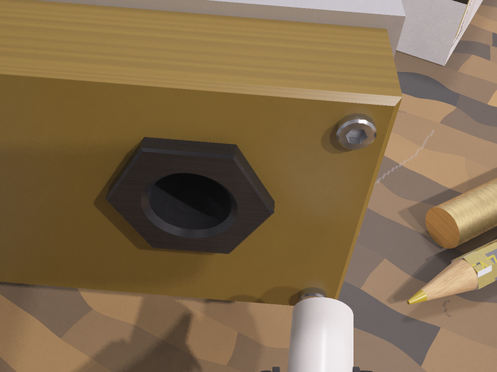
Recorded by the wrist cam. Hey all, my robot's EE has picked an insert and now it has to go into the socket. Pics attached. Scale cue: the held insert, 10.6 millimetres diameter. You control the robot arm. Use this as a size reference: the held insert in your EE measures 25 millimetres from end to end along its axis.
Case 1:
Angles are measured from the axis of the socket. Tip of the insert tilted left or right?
Right

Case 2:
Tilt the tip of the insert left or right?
Left

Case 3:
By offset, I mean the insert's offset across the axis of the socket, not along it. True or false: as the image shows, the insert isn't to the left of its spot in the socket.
True

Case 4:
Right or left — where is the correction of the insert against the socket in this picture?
Left

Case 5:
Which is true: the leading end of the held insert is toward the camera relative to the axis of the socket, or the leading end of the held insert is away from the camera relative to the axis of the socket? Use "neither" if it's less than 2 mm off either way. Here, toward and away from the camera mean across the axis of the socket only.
Away

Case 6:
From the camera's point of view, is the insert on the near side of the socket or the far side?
The far side.
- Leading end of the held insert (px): (322, 314)
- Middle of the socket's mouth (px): (189, 207)
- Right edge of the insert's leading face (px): (352, 318)
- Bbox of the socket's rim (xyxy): [147, 177, 231, 234]
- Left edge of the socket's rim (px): (147, 205)
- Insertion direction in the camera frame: [0.06, -0.71, 0.70]
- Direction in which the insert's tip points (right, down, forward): [0.13, -0.70, 0.70]
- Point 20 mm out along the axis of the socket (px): (170, 315)
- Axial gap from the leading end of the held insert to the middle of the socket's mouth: 7.6 mm
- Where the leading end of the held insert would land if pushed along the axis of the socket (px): (321, 278)
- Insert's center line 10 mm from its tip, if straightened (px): (324, 368)
